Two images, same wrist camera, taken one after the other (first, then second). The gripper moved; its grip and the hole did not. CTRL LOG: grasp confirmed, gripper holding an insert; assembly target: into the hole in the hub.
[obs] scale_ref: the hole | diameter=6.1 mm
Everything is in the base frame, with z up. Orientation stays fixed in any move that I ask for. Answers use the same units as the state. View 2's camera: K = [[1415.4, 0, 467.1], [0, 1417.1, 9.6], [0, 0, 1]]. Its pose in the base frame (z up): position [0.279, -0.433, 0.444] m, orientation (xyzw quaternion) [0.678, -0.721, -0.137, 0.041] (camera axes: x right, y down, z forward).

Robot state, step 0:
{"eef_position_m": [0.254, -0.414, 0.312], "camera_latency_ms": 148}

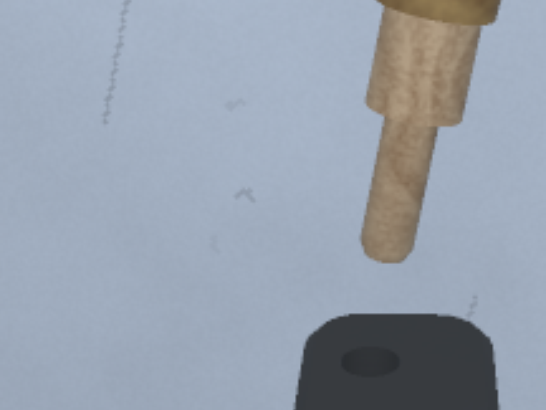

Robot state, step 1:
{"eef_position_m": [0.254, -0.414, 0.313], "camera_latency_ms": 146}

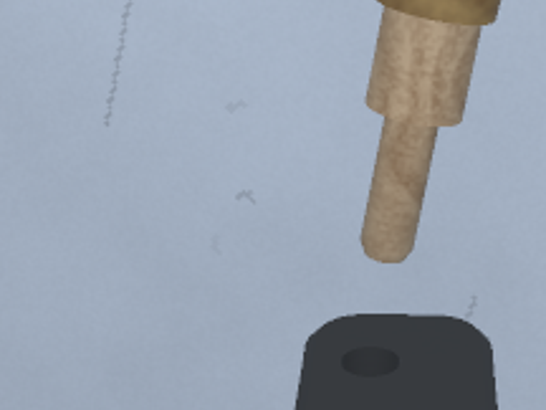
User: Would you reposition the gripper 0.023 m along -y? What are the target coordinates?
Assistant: [0.254, -0.437, 0.313]
